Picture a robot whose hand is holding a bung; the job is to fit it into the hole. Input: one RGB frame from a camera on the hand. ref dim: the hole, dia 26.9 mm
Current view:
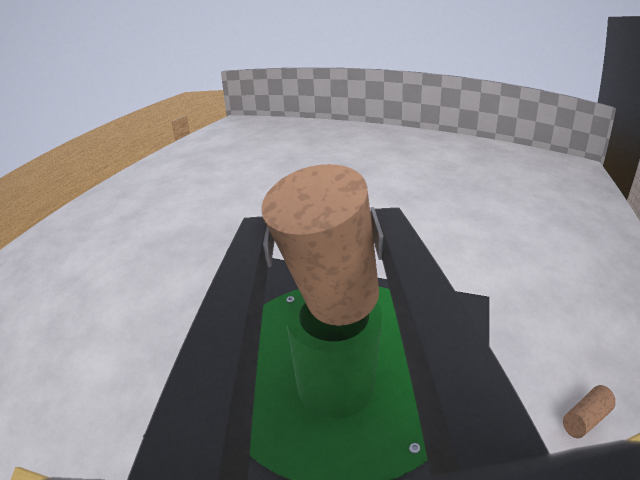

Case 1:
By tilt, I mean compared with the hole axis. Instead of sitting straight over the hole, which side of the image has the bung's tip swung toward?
Right
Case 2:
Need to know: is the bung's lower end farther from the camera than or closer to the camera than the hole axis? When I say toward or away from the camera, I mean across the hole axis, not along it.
closer
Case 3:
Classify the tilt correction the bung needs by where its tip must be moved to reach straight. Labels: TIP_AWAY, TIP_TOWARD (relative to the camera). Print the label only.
TIP_TOWARD
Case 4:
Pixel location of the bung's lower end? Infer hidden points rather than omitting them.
(342, 294)
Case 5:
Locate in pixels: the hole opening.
(334, 314)
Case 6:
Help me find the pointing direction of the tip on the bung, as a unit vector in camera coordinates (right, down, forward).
[0.22, 0.69, 0.69]
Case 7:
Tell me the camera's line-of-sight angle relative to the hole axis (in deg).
44.1
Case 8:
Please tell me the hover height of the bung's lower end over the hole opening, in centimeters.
1.6
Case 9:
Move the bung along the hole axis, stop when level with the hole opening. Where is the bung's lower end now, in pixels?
(342, 326)
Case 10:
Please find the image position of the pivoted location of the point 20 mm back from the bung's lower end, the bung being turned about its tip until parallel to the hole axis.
(342, 246)
